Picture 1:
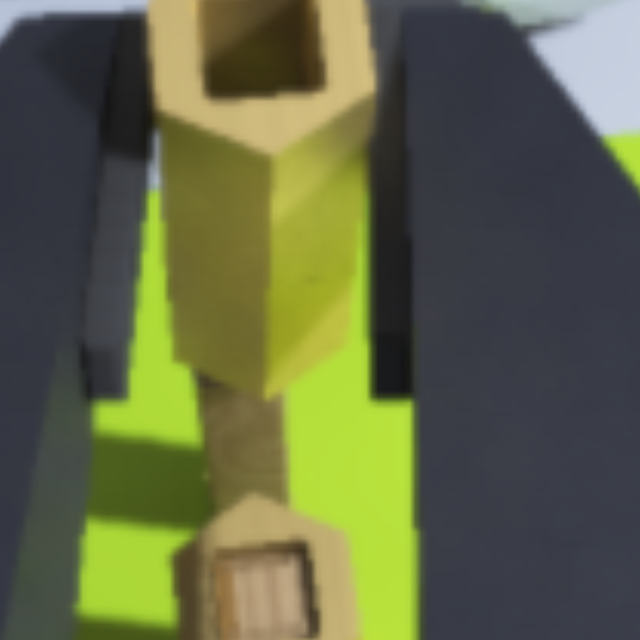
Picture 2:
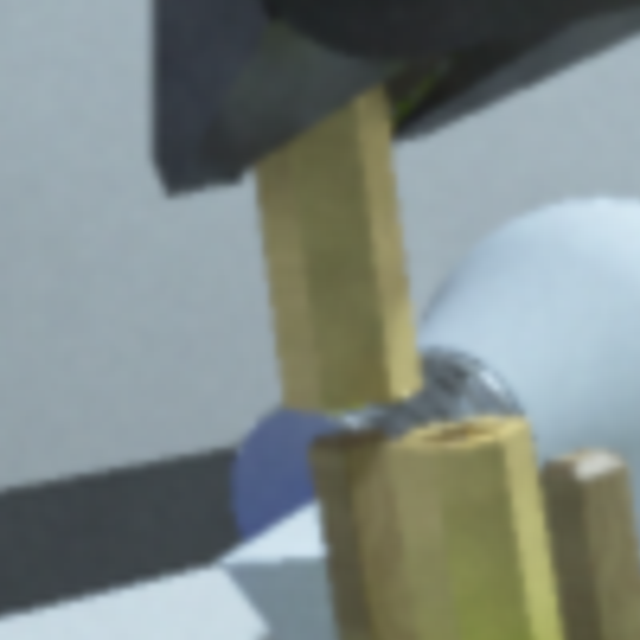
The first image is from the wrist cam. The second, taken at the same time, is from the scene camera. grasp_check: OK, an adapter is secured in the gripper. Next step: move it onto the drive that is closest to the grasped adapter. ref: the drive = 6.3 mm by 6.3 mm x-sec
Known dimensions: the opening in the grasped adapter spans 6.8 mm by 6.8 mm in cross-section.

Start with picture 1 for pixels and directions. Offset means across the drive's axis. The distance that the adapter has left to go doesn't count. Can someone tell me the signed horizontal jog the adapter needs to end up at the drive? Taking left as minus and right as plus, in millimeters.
-1.7 mm
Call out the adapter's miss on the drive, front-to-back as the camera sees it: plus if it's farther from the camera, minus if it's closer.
+0.8 mm
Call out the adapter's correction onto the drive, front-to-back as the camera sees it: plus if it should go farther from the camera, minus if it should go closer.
-0.8 mm
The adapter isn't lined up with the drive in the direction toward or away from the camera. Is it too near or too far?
Too far
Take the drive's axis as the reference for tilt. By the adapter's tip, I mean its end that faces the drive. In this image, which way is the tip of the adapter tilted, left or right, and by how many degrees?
Left, 2 degrees
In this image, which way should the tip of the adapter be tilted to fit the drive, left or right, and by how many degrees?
Right, 2 degrees
